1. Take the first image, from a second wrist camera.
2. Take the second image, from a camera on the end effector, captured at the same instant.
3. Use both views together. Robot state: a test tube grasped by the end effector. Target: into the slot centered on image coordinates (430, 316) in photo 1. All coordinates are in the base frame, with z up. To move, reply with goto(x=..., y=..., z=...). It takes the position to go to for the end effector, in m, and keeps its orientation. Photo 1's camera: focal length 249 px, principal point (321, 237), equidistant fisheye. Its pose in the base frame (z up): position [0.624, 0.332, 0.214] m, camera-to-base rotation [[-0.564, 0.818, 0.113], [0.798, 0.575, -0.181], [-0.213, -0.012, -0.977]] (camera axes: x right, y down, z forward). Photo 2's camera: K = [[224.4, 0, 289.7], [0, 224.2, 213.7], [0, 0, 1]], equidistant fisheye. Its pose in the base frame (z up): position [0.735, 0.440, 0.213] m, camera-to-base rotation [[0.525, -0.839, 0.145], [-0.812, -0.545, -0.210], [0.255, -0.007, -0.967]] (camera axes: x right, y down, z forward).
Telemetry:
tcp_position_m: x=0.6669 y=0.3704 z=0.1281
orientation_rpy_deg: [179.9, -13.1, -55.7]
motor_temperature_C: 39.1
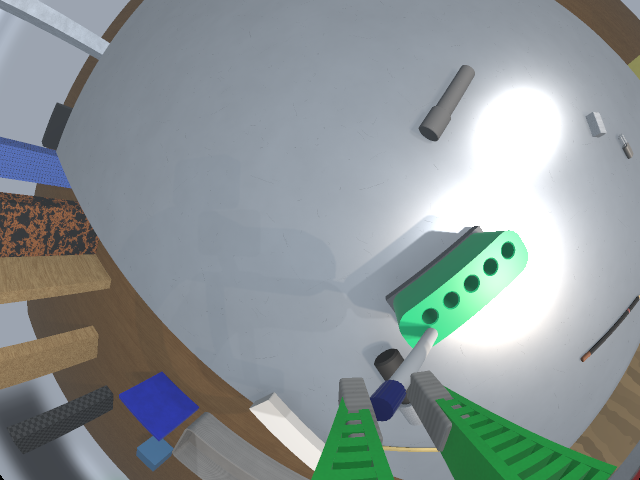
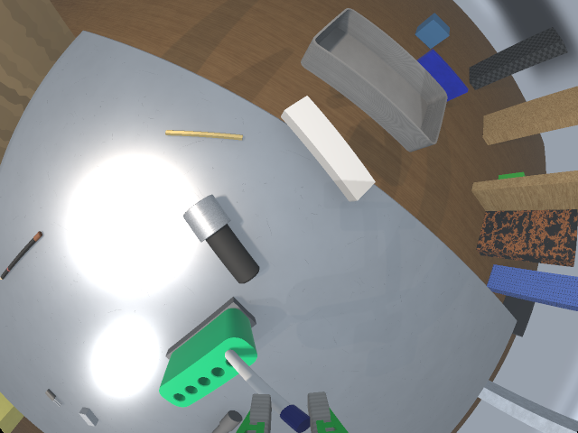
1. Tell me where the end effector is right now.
x=0.6669 y=0.3704 z=0.1281
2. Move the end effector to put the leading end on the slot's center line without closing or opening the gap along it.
goto(x=0.6596, y=0.3637, z=0.1281)
